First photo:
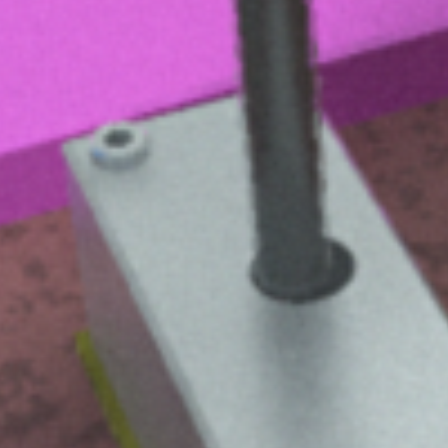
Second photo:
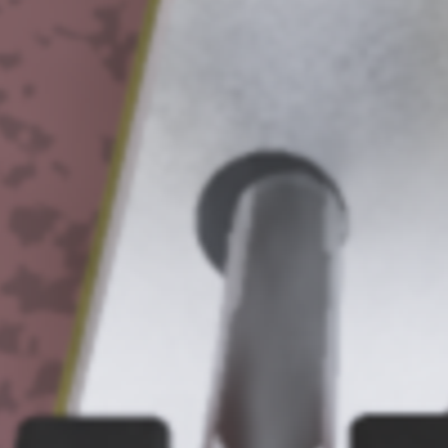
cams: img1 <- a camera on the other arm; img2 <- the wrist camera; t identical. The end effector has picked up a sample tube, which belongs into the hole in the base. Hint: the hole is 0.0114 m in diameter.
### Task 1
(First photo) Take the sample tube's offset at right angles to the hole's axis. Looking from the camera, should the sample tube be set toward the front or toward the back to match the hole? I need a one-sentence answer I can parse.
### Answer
It should be set toward the back.

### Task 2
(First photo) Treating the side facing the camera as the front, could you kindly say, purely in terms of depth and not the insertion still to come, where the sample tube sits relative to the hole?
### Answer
In front of it

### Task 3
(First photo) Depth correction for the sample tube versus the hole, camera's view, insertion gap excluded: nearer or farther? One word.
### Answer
farther

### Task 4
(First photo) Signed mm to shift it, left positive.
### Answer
-1.0 mm

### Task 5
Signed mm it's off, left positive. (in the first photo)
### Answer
1.0 mm
